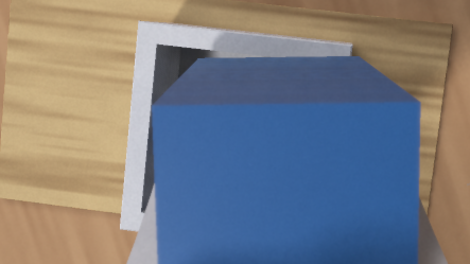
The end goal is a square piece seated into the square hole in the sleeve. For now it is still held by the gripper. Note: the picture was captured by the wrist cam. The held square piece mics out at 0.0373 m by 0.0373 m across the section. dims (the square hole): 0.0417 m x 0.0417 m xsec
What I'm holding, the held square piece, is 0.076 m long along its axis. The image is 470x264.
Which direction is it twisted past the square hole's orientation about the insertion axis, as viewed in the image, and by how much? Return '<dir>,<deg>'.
counterclockwise,6.9
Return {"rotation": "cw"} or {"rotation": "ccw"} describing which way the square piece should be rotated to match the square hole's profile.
{"rotation": "cw"}
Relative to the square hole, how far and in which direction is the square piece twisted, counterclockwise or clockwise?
It's twisted 6.9° counterclockwise.
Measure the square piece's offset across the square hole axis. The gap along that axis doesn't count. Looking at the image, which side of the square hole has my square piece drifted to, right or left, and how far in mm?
Right, 11.5 mm
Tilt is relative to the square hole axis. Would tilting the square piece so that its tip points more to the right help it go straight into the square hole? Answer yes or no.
yes
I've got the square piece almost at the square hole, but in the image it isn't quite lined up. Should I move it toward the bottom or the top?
bottom
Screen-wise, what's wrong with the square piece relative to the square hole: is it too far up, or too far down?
It's too far up on the screen.
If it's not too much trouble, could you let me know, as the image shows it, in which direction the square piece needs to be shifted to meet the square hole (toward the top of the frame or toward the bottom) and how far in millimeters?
Toward the bottom of the frame, 1.5 mm
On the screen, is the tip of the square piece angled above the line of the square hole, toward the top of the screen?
Yes
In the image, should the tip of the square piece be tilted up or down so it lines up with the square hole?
down
